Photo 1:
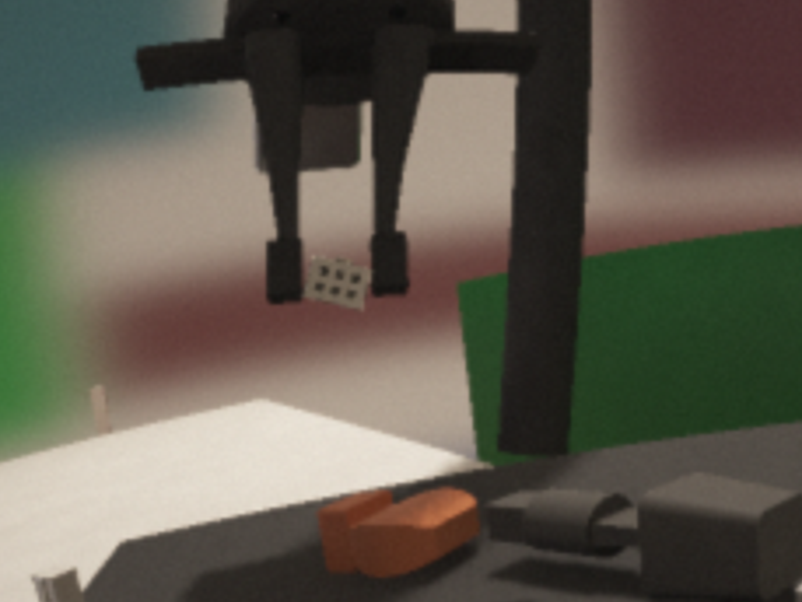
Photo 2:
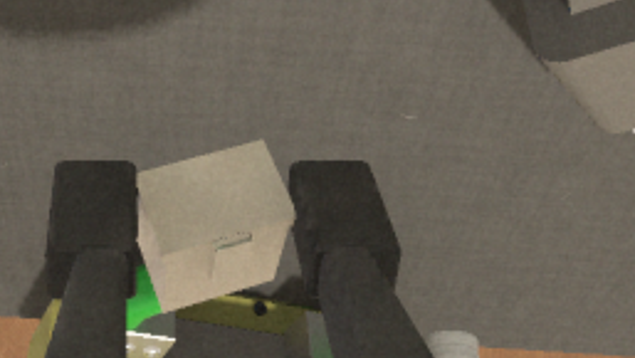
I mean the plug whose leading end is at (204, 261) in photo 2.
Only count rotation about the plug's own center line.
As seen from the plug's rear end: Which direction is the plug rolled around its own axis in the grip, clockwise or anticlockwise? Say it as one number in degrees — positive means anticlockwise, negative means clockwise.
17
